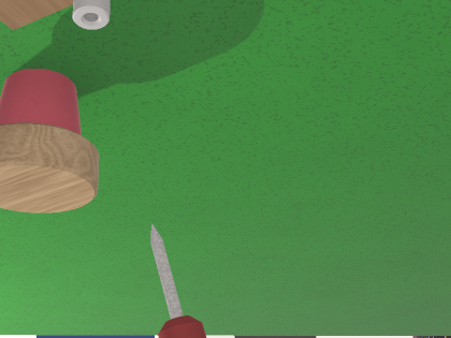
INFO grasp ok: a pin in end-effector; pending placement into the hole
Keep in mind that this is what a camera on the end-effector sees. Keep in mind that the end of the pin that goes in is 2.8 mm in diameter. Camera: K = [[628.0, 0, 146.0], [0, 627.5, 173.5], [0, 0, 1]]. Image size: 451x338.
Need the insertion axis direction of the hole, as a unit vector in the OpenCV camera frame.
[0.00, -0.91, 0.41]
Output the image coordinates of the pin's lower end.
(152, 224)
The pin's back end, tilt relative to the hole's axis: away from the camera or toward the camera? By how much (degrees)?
Toward, 1°
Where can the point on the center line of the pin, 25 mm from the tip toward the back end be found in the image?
(181, 332)
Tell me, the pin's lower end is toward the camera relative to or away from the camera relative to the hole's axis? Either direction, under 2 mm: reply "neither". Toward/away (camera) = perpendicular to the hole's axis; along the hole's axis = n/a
Away
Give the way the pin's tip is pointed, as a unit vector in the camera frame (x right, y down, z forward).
[-0.24, -0.88, 0.41]
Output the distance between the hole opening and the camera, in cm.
14.9 cm
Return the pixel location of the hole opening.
(91, 19)
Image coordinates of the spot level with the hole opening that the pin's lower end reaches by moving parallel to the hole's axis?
(151, 64)
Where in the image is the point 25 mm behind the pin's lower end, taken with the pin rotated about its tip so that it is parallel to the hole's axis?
(152, 336)
